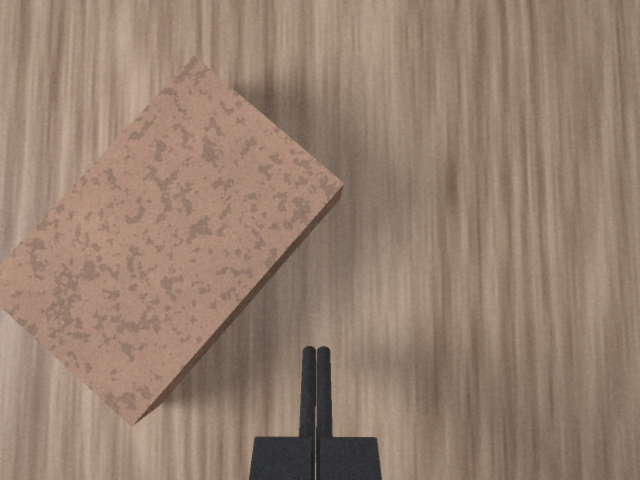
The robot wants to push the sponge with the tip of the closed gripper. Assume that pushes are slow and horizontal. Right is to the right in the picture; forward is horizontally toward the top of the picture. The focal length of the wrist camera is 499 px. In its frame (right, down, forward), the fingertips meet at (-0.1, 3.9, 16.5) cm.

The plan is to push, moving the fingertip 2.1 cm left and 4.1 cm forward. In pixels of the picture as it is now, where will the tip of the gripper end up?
(253, 234)

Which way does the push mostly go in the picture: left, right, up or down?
up

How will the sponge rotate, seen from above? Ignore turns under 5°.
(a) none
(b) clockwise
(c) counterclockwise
c
